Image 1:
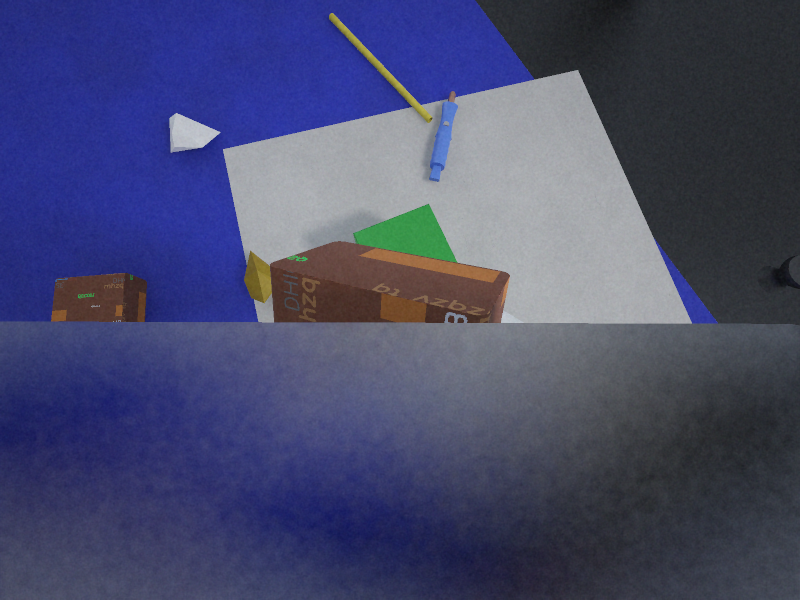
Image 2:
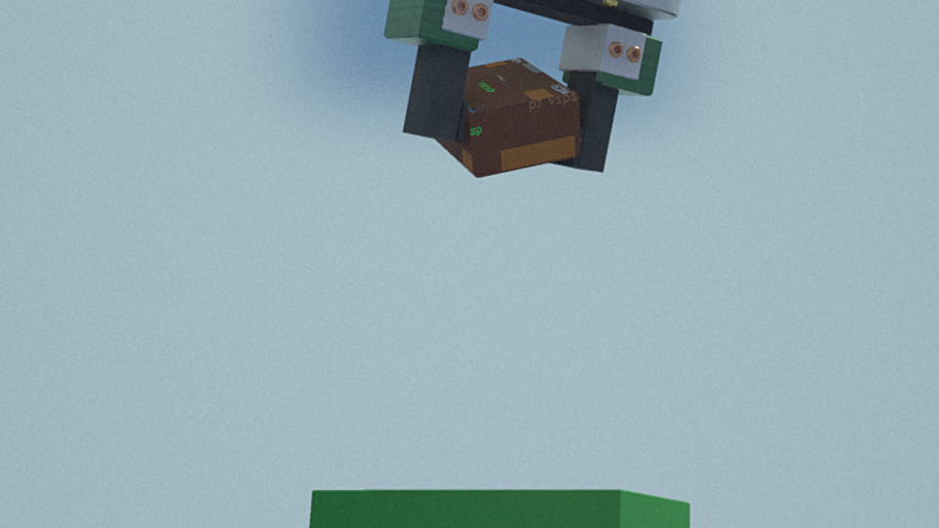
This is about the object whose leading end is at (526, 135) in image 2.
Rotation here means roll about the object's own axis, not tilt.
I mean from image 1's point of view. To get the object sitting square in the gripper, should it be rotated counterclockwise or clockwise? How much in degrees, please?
Counterclockwise, 24°
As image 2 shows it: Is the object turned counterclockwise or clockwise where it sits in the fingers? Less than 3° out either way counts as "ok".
Counterclockwise
